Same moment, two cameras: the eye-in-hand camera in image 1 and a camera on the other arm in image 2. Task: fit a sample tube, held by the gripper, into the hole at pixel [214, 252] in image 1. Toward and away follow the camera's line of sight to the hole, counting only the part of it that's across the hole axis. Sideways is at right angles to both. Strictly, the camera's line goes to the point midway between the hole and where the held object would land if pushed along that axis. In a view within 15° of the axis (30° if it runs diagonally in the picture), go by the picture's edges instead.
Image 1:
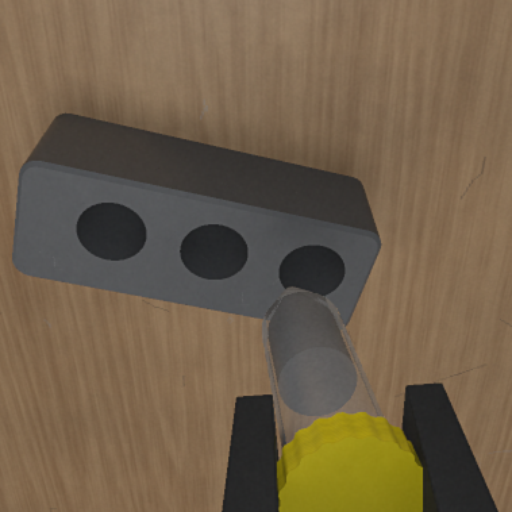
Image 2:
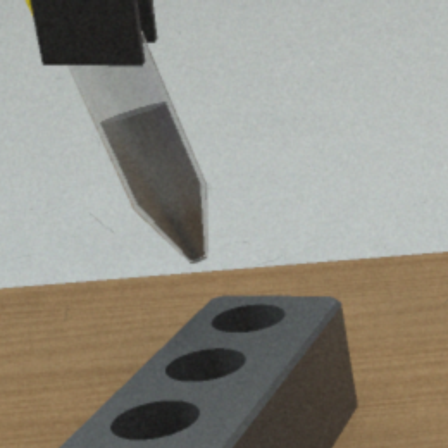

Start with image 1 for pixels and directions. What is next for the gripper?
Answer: Swing the sample tube's tail end 4° left and 12° farther from the camera, pivoting on its tip. Move the sample tube 19 mm left and 1 mm farther from the camera. Then push it straight in.

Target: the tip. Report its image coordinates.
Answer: (291, 294)

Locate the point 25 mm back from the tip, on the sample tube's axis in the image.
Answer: (308, 352)

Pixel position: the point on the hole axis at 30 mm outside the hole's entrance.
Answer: (207, 331)

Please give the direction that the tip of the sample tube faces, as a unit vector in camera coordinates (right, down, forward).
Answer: [-0.10, -0.30, 0.95]

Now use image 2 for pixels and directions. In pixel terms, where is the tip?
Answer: (198, 260)

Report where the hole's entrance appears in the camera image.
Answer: (206, 364)

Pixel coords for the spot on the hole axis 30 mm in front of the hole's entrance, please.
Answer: (177, 240)

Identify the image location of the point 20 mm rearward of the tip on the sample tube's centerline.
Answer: (162, 178)

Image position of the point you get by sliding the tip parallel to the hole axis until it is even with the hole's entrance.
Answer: (214, 331)

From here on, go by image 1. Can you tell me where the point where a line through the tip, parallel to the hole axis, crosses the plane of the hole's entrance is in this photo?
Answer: (287, 250)

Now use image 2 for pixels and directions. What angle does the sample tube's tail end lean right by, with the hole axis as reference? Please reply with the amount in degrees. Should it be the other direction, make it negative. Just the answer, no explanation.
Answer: -11

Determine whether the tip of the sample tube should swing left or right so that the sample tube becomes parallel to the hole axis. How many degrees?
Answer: 11° left
